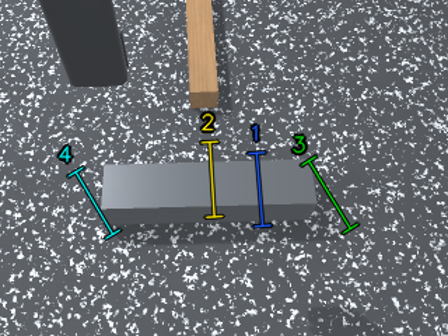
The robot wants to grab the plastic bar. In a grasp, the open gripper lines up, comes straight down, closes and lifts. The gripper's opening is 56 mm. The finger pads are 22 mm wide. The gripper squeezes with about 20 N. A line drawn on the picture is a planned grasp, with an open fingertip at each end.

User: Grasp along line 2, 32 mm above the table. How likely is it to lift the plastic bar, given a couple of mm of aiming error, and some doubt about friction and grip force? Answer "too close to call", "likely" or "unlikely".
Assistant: unlikely
